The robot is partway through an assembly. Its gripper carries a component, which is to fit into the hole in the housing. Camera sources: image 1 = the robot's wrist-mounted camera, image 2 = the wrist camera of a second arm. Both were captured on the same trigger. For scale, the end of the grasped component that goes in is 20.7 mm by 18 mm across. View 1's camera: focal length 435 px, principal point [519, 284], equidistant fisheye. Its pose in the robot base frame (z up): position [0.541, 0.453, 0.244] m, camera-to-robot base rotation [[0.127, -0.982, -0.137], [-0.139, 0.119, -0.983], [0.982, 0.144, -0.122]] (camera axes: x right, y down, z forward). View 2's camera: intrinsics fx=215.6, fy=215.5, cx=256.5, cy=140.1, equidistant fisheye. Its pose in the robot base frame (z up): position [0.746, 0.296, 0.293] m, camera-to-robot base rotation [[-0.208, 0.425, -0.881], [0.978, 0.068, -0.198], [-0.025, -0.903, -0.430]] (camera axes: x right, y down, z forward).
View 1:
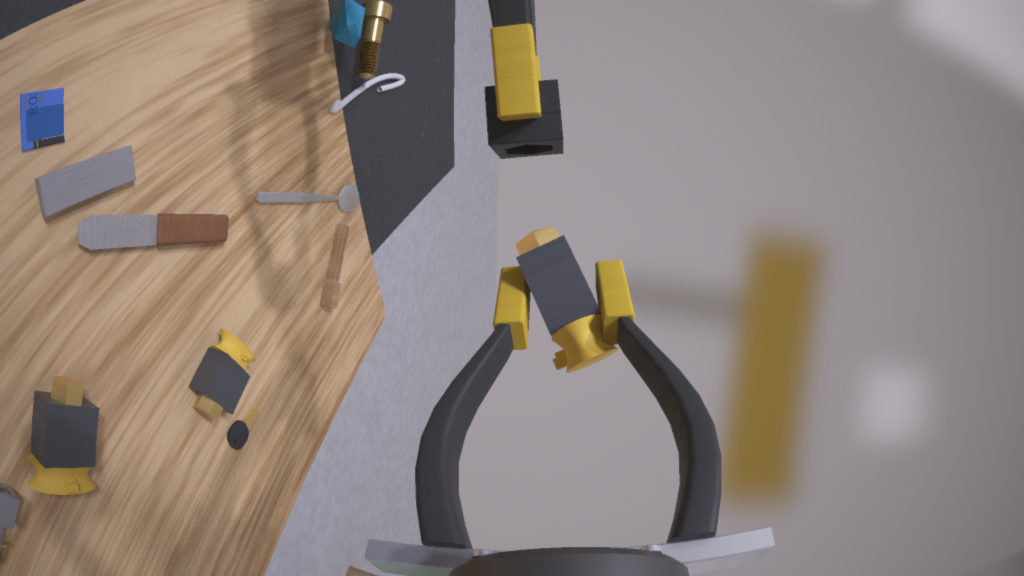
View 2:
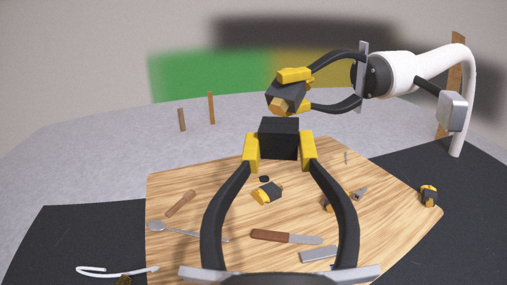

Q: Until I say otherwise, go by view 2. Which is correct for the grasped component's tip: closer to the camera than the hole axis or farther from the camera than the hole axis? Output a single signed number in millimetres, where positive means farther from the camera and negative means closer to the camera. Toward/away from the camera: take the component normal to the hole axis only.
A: +2
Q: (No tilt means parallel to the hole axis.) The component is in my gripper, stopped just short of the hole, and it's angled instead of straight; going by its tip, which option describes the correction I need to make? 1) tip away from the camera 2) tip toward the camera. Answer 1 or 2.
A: 2
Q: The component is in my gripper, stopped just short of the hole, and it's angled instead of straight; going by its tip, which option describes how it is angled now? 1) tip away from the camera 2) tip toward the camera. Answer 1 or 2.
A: 1
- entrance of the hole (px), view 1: [529, 149]
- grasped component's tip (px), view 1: [536, 238]
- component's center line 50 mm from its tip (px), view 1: [586, 347]
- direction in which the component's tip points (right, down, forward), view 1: [-0.38, -0.88, 0.28]
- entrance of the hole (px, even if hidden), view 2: [281, 130]
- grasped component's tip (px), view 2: [276, 110]
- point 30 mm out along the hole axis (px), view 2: [284, 113]
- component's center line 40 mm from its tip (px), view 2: [291, 84]
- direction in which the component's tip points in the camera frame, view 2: [-0.47, 0.79, -0.39]
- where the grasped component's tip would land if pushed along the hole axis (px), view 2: [271, 130]
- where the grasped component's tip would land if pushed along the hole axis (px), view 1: [530, 153]
